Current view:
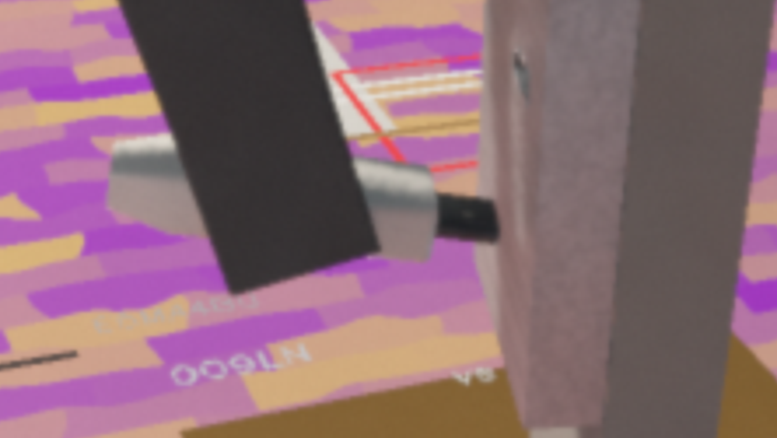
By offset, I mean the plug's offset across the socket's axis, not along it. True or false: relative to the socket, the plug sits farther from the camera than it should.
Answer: True
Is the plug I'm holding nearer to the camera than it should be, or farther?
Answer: It's farther than it should be.
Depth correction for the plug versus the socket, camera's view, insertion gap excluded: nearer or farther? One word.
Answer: nearer
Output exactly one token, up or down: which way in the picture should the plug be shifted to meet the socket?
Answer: up
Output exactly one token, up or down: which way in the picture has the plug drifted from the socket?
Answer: down
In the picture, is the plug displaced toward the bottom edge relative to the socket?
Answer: Yes
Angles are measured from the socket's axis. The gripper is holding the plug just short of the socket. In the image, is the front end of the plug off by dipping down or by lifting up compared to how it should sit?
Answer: down
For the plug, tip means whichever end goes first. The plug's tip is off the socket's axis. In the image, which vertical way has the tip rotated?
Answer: Down
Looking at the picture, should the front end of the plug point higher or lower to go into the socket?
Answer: higher
